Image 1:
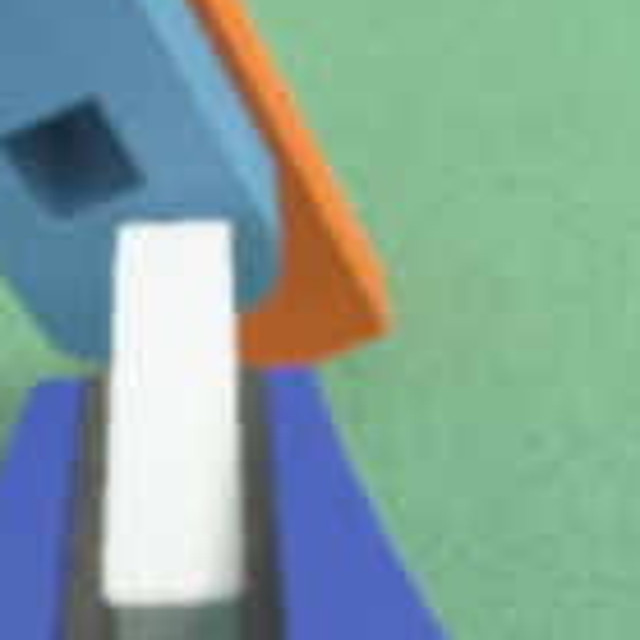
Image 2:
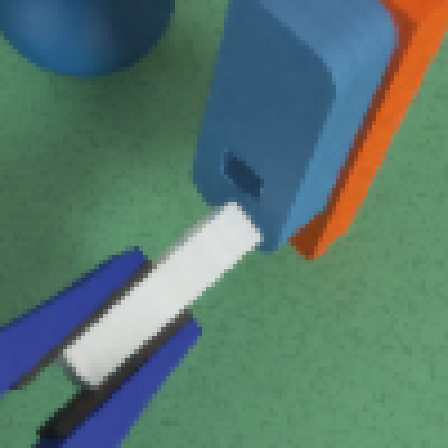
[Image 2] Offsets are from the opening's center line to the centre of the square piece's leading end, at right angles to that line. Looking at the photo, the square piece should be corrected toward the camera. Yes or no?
Yes

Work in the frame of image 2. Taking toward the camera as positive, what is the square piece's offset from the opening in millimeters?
-10.3 mm

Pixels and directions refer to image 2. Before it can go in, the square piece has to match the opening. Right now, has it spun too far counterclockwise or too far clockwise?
clockwise

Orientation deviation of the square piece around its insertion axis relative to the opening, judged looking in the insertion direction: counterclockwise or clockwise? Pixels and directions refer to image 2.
clockwise

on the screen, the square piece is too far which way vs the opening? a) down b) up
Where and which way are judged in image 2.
a
